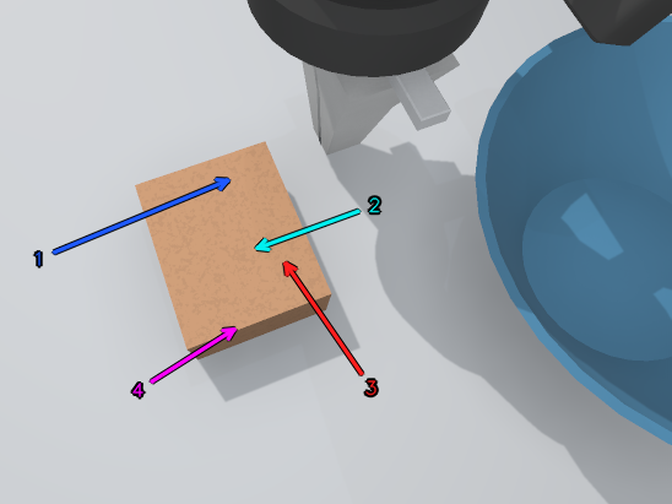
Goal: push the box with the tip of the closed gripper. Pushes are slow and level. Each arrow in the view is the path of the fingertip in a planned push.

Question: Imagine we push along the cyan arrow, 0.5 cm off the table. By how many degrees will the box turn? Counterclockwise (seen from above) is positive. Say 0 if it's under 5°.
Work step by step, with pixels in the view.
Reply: The push goes from (358, 211) to (257, 248).
In the view, it goes mostly left.
The center of mass is at (232, 248). Projected to the push's height, it's at (233, 255).
The push's line passes through the center of mass.
Pushing left, through the center of mass, slides it with almost no turn.
Answer: 0
